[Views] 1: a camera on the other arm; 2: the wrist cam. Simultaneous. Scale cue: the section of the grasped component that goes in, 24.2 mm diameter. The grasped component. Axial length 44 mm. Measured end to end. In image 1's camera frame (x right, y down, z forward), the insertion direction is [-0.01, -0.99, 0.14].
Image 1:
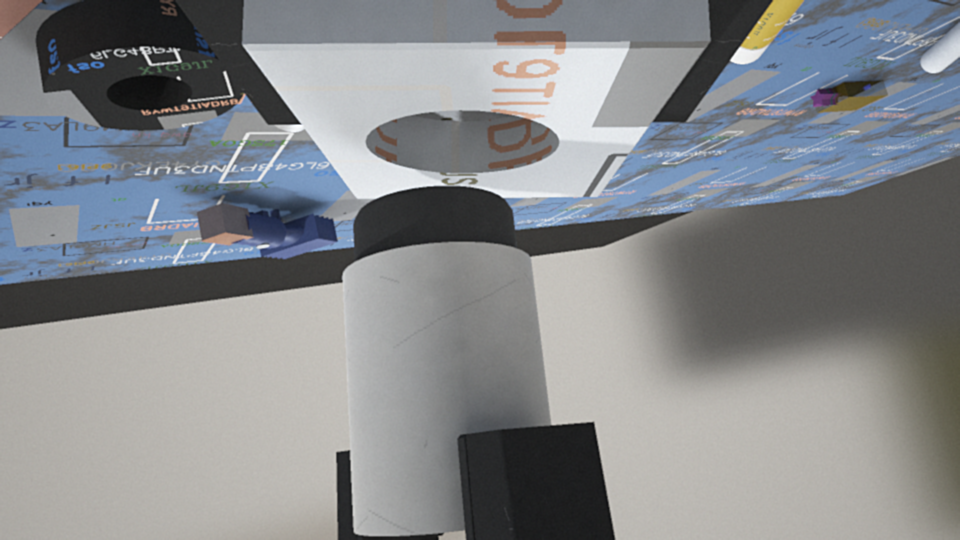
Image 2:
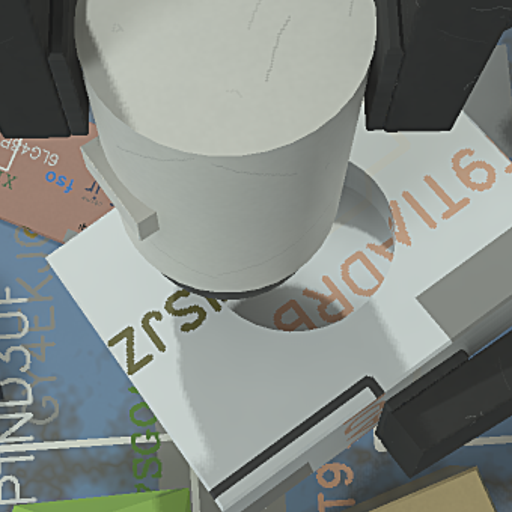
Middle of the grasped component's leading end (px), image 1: (433, 215)
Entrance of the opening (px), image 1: (462, 146)
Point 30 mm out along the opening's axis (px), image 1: (463, 357)
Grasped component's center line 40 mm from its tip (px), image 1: (456, 490)
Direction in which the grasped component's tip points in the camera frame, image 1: [-0.10, -0.96, 0.26]
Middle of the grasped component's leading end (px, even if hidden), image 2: (228, 218)
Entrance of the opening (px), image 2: (296, 238)
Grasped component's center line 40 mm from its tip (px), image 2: (225, 43)
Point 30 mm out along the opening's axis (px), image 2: (270, 133)
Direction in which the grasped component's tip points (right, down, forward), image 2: [0.01, 0.29, 0.96]
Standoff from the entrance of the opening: 9 mm
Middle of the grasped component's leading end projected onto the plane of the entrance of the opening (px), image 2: (238, 242)
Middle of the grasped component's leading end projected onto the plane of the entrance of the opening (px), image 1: (433, 160)
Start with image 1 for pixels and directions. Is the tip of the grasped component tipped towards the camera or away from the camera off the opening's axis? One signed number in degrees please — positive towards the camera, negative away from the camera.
-7
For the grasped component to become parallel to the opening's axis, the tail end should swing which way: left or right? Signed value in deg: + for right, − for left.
-5
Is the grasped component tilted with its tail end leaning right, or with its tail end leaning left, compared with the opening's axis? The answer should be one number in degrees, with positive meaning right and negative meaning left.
5
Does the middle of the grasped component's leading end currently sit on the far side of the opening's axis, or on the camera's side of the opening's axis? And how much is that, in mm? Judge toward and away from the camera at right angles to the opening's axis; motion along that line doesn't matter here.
Far side, 7 mm
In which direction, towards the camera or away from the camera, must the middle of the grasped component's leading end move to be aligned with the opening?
Towards
